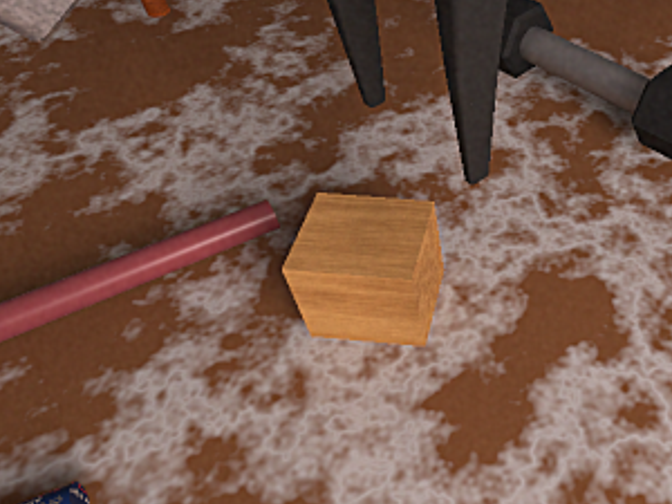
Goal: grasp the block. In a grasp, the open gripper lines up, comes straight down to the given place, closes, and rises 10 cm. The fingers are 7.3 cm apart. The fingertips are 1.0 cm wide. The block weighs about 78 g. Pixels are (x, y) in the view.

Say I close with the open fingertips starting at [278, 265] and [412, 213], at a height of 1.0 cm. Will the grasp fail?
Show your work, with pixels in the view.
Way in: clear.
The fingers overlap it by 4.1 cm from their tips.
They meet a corner or a slope.
That's too steep for friction to hold.
Answer: Yes
